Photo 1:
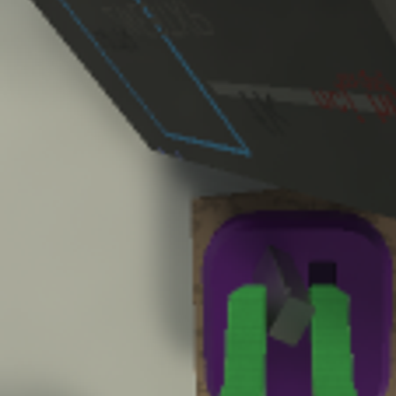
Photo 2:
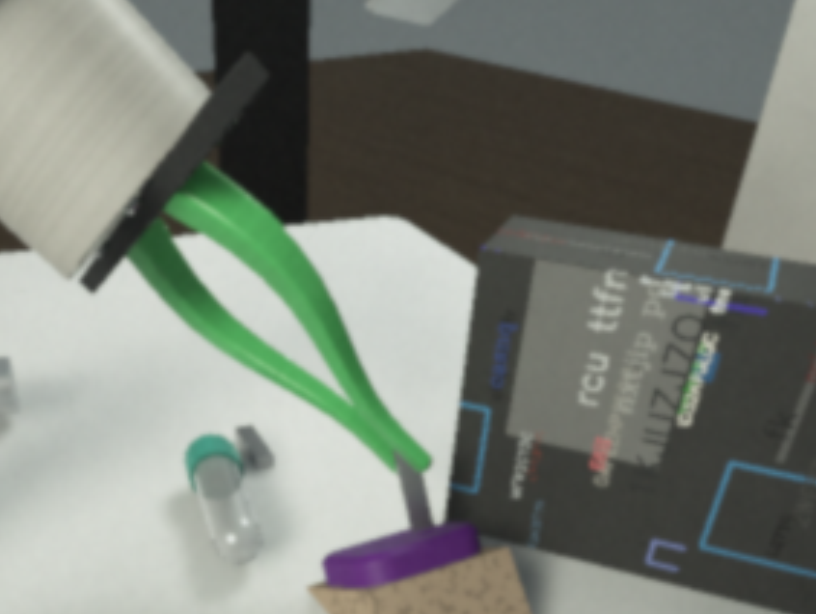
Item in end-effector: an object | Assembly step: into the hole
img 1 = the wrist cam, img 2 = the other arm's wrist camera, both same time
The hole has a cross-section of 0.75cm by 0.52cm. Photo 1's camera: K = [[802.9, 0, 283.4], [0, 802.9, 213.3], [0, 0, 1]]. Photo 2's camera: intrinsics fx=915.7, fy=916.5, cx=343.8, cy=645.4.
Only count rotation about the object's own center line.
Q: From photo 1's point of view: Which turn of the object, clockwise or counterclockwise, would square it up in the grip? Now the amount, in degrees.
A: Counterclockwise, 29°
